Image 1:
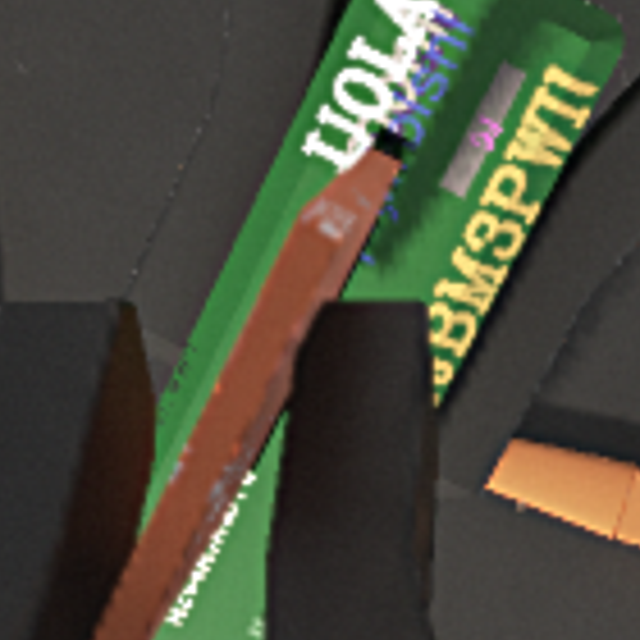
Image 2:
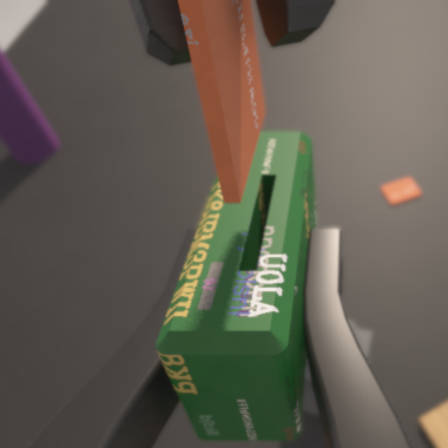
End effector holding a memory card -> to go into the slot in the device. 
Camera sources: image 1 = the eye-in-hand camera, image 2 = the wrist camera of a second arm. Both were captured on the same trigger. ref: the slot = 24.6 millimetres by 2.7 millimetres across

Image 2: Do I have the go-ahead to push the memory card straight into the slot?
Yes. It's lined up and straight, so slide it straight in.

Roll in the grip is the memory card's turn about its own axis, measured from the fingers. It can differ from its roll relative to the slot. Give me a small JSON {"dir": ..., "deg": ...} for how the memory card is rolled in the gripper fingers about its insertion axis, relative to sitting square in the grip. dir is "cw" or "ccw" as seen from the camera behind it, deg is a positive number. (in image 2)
{"dir": "cw", "deg": 28}
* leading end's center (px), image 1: [296, 336]
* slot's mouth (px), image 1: [316, 302]
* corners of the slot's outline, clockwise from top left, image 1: [380, 124], [418, 143], [254, 472], [218, 454]
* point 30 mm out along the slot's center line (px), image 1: [243, 405]
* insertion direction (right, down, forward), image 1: [0.00, -0.26, 0.96]
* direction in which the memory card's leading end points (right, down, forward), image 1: [0.00, -0.26, 0.97]
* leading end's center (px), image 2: [247, 153]
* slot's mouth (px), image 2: [259, 217]
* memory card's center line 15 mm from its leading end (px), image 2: [228, 43]
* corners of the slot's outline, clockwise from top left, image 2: [261, 174], [276, 174], [257, 271], [238, 271]
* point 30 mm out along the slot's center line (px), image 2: [225, 12]
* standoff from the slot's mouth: 11.6 mm
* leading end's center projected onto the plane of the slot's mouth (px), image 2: [258, 217]
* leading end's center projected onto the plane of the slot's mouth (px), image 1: [319, 302]
